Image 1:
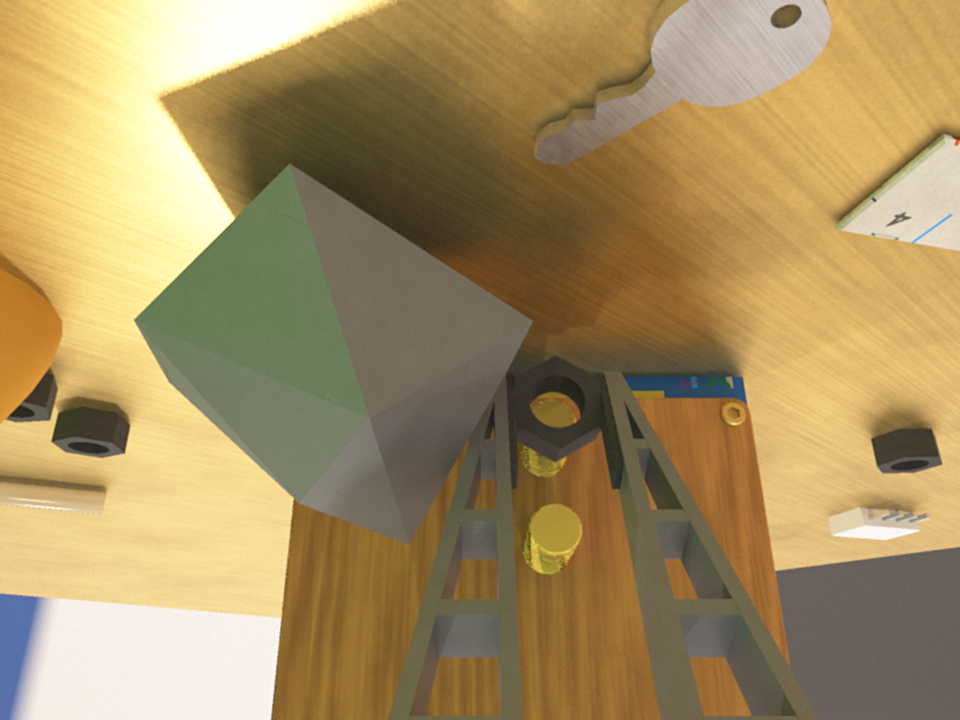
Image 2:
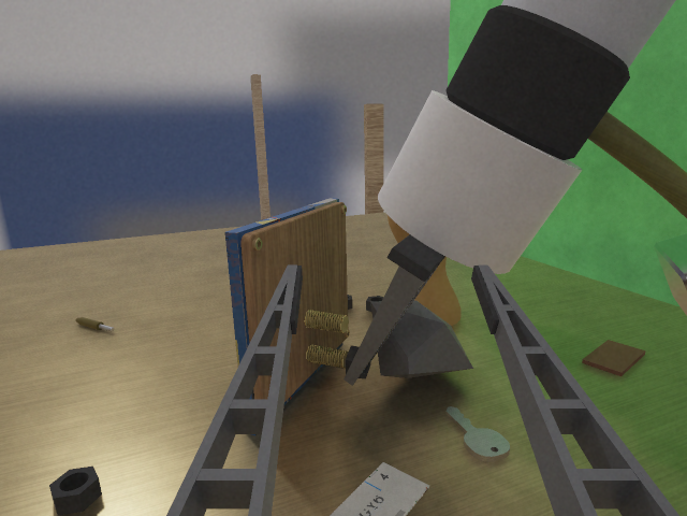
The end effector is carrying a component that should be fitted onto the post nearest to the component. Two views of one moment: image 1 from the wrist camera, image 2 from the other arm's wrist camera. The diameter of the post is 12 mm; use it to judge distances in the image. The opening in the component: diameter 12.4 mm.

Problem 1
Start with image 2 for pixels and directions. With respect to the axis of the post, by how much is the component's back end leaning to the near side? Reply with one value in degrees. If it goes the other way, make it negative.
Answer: 0
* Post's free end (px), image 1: (551, 422)
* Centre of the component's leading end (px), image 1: (553, 417)
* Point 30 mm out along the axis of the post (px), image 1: (564, 370)
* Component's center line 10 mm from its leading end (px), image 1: (557, 401)
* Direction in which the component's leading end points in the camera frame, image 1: [0.00, 0.42, 0.91]
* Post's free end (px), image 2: (346, 359)
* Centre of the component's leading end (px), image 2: (351, 360)
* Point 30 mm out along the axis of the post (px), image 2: (389, 368)
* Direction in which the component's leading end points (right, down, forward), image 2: [-0.91, -0.09, 0.40]
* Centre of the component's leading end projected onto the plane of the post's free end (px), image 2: (346, 359)
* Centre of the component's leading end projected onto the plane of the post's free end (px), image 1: (552, 422)
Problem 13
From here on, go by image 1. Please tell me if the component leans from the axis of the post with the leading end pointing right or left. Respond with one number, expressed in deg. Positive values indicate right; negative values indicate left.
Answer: 0
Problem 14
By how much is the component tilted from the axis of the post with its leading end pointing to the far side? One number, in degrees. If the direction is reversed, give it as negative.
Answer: 0
